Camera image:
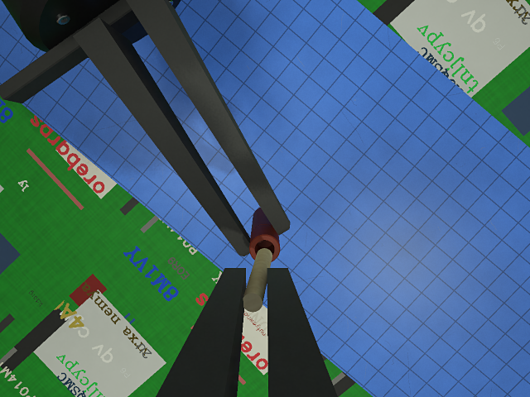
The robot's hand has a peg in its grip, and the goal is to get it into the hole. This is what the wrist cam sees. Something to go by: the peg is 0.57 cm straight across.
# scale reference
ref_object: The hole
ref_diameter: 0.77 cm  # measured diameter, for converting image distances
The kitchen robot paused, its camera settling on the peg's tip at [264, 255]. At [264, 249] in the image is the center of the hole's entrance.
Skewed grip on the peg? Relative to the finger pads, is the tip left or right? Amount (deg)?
Right, 5°

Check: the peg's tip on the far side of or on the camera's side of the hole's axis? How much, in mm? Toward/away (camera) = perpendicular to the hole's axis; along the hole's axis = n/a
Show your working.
Tip at [264, 255], hole at [264, 249]
Gap along the axis ≈ 10.3 mm
Pushed straight in, it lands at [264, 246]
Its miss has a component of 3.5 px towards the camera
Scale that way ≈ 2.45 px/mm
Offset = 3.5 / 2.45 = 1.4 mm
=> Camera's side, 1.4 mm

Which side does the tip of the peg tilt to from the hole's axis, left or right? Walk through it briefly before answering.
Tip at [264, 255]
30 mm back along its center line: [254, 294]
If it were straight, that would be at [264, 293]
The difference has a component of 10.0 px left
At about 3.5 px/mm, that's 10.0 / 3.5 = 2.9 mm
Its rear end leans asin(2.9 / 30) = 6° that way, so its tip points right
=> Right

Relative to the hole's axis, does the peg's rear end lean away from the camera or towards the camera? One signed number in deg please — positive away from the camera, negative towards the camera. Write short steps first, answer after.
If it were straight, the peg would be seen about 21° from end-on
It's seen about 22° from end-on
Its rear end leans 22 - 21 = 1° away from the camera, so its tip points towards the camera
=> 1
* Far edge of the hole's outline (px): [264, 258]
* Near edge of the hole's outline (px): [264, 240]
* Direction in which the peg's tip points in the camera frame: [0.10, -0.23, 0.97]
